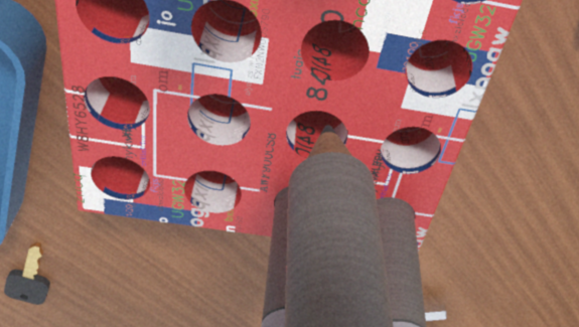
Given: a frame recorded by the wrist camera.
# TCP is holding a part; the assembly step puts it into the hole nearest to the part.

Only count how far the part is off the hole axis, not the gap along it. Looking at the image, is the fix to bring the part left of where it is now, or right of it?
The fix is to bring it right.

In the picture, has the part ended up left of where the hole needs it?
Yes

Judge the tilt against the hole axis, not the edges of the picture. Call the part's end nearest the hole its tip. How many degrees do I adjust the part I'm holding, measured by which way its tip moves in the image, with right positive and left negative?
3°

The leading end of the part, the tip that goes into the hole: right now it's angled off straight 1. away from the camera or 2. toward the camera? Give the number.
1

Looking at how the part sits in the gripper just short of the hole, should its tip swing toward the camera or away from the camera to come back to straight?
Its tip should swing 3° toward the camera.
